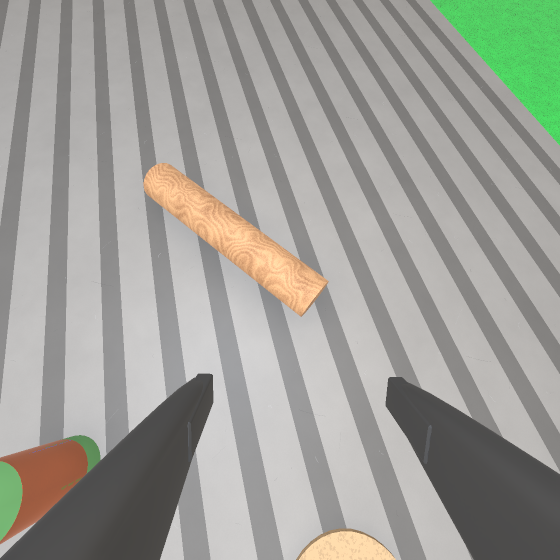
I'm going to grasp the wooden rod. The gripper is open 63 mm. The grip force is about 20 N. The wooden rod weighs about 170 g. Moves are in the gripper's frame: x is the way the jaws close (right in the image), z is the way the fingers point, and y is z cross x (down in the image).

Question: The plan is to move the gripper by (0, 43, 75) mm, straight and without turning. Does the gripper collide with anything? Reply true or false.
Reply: false
